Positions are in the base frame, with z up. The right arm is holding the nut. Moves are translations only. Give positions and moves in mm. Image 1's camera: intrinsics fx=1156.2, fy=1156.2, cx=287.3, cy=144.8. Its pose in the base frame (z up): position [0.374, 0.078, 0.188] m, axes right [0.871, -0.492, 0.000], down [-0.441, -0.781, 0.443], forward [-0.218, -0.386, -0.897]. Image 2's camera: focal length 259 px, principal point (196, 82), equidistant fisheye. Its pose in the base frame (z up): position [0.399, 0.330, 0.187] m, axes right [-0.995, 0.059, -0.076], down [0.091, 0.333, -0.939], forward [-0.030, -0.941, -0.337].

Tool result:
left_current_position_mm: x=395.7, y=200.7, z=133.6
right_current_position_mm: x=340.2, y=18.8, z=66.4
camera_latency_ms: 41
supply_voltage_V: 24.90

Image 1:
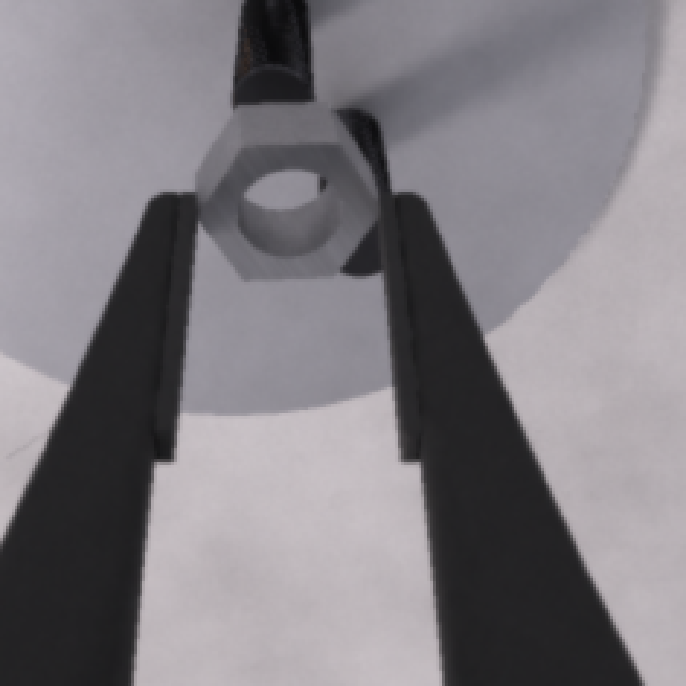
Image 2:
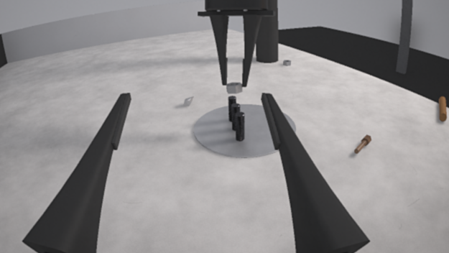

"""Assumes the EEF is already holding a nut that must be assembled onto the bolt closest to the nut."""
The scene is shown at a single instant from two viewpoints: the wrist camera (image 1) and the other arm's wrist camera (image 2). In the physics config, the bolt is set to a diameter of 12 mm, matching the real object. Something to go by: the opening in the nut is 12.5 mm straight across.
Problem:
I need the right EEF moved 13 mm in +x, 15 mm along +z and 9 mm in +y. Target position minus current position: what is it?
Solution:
x=13.0, y=9.0, z=15.0
